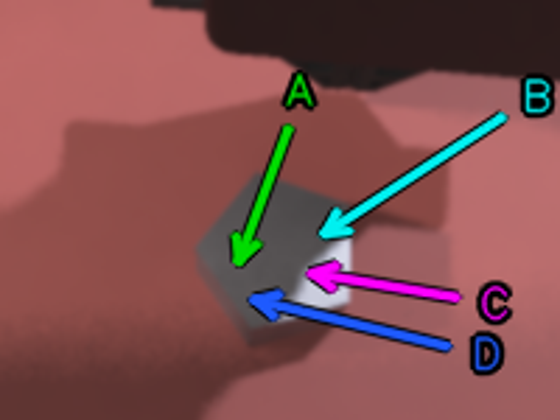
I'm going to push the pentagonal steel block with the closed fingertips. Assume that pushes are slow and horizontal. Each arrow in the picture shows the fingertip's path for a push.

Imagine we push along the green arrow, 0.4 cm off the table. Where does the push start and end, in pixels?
From [288, 128] to [238, 261]

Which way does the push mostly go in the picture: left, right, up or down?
down

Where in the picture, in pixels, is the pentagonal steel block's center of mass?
[278, 262]

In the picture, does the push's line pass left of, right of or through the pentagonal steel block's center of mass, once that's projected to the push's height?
Left of it

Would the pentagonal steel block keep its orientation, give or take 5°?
No
